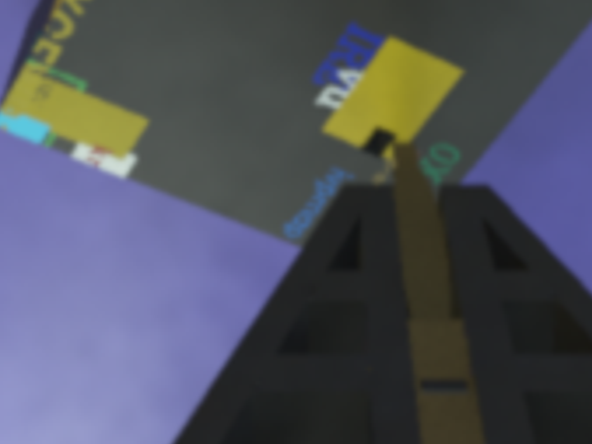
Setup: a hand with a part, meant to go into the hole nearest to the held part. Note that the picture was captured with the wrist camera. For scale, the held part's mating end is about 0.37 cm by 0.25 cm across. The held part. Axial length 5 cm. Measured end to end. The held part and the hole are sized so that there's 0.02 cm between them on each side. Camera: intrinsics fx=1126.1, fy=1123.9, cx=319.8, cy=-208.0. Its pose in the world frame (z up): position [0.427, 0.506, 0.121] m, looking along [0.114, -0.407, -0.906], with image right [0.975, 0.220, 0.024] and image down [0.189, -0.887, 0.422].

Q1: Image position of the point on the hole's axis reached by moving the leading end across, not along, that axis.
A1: (379,152)

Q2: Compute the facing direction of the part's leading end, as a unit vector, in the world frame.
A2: [0.07, -0.22, -0.97]

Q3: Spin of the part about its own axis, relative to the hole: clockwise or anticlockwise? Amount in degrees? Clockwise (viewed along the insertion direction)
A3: Hard to tell from this view: probably between 17.0 deg anticlockwise and 50.0 deg anticlockwise. A closer look or another angle would help.

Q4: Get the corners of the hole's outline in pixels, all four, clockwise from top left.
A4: (377,125), (398,134), (380,158), (358,149)

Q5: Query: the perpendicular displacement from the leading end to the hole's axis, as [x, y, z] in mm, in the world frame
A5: [-2.8, 0.0, 0.0]

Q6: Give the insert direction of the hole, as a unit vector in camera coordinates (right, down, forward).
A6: [-0.02, -0.42, 0.91]

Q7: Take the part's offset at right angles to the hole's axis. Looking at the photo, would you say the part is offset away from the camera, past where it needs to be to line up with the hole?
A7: Yes

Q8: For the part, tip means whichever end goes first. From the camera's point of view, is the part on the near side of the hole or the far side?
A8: The far side.

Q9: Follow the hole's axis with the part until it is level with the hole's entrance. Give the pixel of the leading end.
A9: (402,146)

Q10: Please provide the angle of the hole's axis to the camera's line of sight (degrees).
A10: 42.4

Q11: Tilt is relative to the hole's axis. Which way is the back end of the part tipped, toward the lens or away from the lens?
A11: Toward the lens

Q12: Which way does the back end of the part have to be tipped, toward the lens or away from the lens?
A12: Away from the lens

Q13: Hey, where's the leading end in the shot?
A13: (403,156)

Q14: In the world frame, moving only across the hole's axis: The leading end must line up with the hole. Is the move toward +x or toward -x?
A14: -x

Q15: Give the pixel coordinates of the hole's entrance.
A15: (378,142)

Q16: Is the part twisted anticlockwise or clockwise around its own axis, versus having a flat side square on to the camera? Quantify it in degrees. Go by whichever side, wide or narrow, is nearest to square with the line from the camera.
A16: Unclear from this view: probably between 22.0 deg clockwise and 11.0 deg anticlockwise. I'd look again from closer, or from another side.

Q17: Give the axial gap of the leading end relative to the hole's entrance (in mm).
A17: 1.7

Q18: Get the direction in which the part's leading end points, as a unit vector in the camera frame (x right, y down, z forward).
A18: [0.00, -0.20, 0.98]

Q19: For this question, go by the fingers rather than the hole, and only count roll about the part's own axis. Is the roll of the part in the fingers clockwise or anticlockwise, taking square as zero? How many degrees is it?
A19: Hard to tell from this view: probably between 17.0 deg clockwise and 16.0 deg anticlockwise. I'd look again from closer, or from another side.
